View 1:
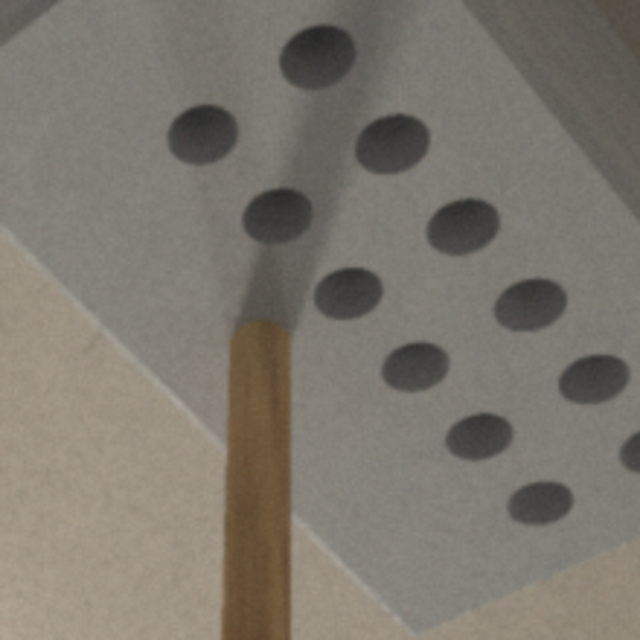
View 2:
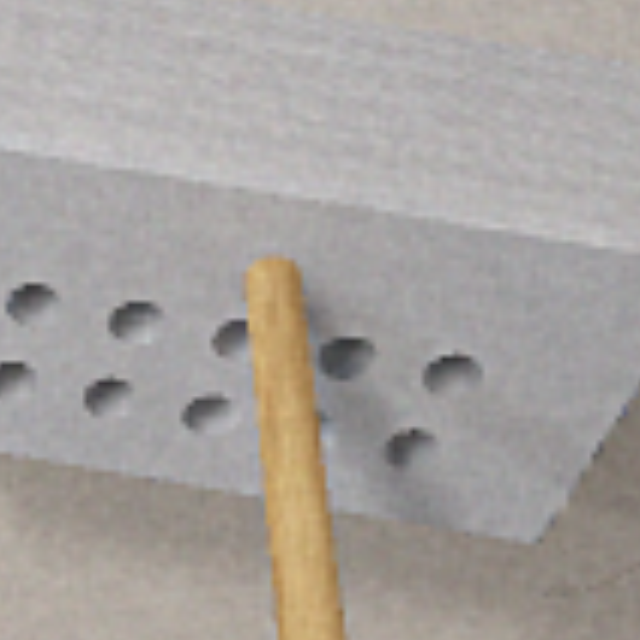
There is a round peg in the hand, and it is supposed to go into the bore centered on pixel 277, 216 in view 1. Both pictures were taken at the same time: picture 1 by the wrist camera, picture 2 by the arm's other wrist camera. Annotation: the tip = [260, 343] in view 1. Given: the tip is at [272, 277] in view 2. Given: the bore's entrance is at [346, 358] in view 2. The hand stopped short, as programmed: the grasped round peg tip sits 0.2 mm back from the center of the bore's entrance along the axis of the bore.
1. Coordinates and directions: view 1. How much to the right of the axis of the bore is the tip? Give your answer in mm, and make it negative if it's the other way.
-1.4
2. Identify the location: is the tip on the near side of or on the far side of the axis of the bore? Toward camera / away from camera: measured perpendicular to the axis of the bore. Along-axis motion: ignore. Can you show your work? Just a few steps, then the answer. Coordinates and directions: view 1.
View 1: tip at [260, 343], bore at [277, 216]
View 2: tip at [272, 277], bore at [346, 358]
Let g be the gap along the axis, d the offset away from view 1's camera, and s the offset to the right in view 1
s ≈ -1.4 mm
In view 1 it looks 8.6 mm out along the axis: 0.58 g + 0.82 d + 0.01 s = 8.6
In view 2 it looks -6.8 mm out along the axis: 0.67 g - 0.61 d + 0.43 s = -6.8
Solving: g = 0.2 mm, d = 10.4 mm
So: far side
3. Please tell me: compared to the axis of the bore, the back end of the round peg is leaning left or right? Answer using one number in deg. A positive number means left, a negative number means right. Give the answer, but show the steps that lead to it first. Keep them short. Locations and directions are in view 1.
Tip at [260, 343]
20 mm back along its center line: [257, 537]
If it were straight, that would be at [267, 539]
The difference has a component of 10.1 px left
At about 16.45 px/mm, that's 10.1 / 16.45 = 0.6 mm
Its back end leans asin(0.6 / 20) = 2° that way, so its tip points right
So: 2
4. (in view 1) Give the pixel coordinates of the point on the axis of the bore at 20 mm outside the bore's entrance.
[286, 412]
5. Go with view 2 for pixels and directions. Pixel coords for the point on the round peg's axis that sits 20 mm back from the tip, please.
[292, 458]
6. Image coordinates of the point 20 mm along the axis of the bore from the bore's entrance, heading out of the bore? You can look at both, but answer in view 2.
[363, 543]
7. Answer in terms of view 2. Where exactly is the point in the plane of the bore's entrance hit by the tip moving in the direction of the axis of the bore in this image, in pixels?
[272, 275]
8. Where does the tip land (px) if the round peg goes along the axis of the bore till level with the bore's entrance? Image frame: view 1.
[260, 341]
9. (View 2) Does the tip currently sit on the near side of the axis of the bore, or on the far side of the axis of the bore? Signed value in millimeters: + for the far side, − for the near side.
-9.2
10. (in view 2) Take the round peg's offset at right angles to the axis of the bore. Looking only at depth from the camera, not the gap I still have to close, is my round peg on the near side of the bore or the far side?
It's on the near side.
